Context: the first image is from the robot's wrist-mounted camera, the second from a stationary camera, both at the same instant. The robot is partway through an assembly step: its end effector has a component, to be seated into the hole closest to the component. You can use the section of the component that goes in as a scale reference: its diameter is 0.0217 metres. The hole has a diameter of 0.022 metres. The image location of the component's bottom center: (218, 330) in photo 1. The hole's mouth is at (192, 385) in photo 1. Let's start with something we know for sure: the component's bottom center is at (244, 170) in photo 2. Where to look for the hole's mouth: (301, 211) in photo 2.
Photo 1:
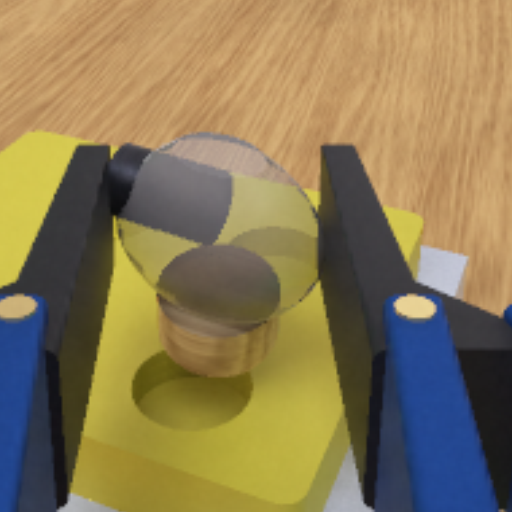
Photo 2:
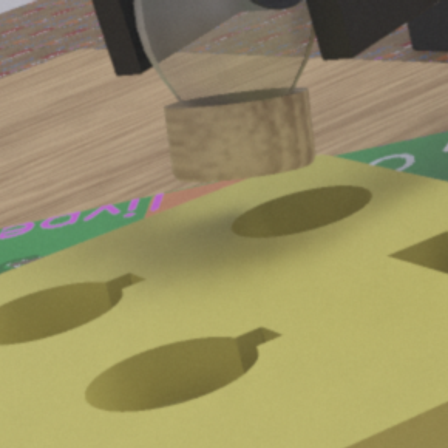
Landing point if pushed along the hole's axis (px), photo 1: (218, 366)
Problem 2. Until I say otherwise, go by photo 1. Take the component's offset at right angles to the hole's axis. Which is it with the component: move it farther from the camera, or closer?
Move it closer to the camera, 5 mm.
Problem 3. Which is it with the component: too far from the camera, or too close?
Too far from the camera, 5 mm.
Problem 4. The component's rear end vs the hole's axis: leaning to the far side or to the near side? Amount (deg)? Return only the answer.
Near side, 11°
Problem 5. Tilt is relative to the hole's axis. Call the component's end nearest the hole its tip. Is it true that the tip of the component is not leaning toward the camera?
Yes
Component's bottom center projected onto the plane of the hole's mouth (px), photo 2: (258, 223)
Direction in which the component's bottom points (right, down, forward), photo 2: [0.13, 0.97, 0.21]
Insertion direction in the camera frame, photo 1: [0.00, 0.91, 0.42]
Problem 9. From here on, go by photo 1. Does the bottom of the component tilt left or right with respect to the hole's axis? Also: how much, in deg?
0°
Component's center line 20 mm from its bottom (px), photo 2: (228, 36)
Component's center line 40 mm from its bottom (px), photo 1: (218, 160)
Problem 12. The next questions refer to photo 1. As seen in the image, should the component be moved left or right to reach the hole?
Left
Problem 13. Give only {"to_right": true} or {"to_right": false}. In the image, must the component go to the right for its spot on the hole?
{"to_right": false}
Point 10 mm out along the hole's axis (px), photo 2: (286, 148)
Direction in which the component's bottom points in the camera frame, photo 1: [0.00, 0.82, 0.58]
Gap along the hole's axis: 8 mm
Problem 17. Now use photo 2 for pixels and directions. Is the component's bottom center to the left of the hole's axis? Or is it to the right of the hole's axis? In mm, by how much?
Left, 7 mm
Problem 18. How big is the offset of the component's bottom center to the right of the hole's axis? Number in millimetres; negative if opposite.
-7
